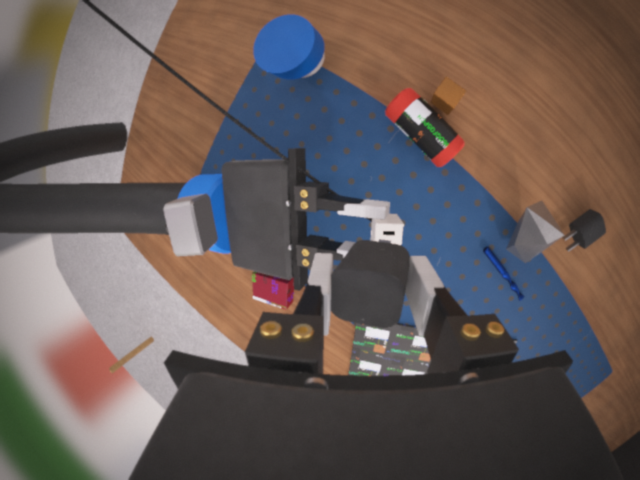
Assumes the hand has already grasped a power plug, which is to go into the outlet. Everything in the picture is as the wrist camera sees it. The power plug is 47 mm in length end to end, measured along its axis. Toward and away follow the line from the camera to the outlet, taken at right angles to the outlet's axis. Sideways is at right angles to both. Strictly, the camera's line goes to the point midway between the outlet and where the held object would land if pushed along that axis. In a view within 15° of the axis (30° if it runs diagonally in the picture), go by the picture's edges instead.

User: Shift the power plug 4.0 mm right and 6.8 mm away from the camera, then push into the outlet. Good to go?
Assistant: No. Swing the power plug's tail end 14 deg right and 8 deg away from the camera, pivoting on its tip. Then make that move, and guide it straight in.

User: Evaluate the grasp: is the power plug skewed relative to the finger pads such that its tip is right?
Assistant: yes
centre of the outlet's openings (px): [388, 242]
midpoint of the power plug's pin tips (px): [384, 252]
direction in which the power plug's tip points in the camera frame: [0.37, -0.32, 0.87]
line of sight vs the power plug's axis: 23 deg
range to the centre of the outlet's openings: 16.3 cm
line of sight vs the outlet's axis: 24 deg
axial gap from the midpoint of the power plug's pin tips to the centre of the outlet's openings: 25.0 mm
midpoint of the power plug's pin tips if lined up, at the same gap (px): [394, 260]
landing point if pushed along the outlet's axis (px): [378, 235]
